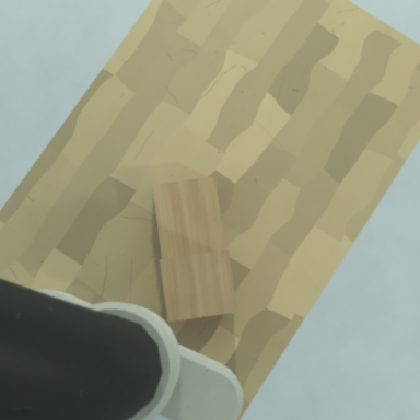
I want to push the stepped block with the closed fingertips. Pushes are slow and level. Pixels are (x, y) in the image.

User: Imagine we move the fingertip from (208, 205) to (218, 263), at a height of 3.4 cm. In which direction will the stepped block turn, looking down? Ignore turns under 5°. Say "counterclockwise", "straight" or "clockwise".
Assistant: clockwise
